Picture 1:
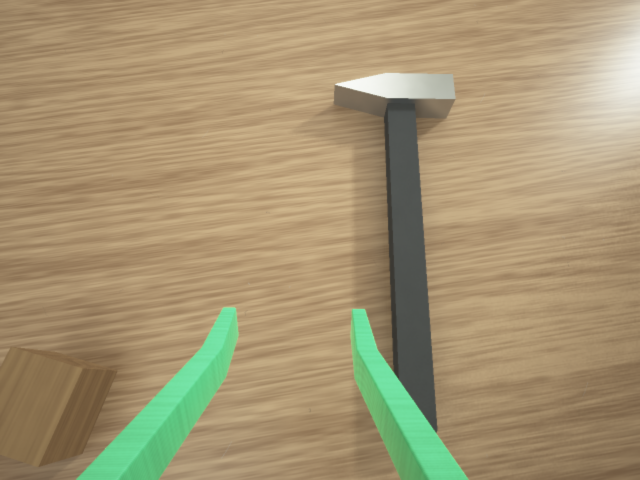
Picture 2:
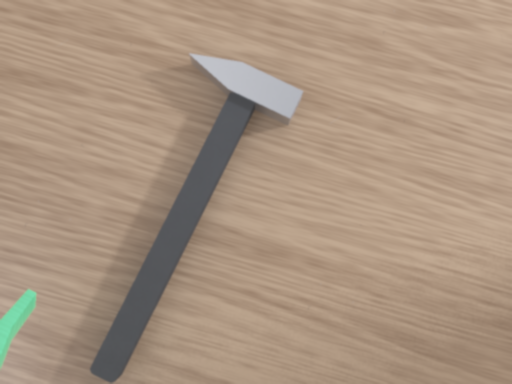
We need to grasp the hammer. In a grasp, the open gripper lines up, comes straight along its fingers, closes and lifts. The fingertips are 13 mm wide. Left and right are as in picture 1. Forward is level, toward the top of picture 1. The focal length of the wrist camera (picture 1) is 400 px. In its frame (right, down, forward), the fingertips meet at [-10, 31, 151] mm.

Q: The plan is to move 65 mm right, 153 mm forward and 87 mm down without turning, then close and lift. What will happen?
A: It's held firmly, and lifts cleanly.

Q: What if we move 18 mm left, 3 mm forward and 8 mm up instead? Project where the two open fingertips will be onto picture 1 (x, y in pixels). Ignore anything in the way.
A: [183, 310] and [302, 311]

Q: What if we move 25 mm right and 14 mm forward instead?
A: [303, 284] and [413, 285]

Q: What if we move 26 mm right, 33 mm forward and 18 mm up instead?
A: [306, 223] and [425, 225]

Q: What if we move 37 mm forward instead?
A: [243, 229] and [348, 230]
